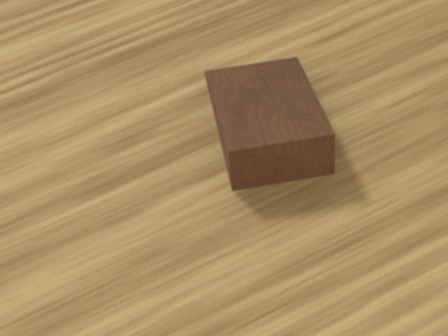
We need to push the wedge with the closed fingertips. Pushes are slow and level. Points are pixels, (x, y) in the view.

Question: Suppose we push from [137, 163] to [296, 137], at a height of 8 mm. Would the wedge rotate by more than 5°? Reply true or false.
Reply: true
